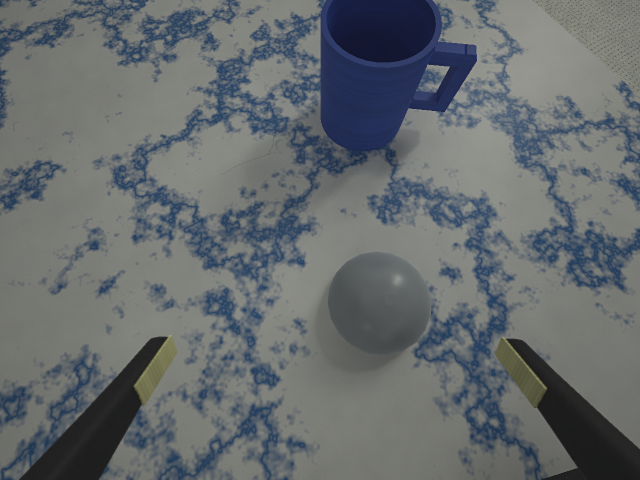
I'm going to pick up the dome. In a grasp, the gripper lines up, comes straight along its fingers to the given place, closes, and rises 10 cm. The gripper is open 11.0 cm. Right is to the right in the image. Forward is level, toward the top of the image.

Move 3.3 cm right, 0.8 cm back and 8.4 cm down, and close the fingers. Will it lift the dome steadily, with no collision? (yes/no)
no
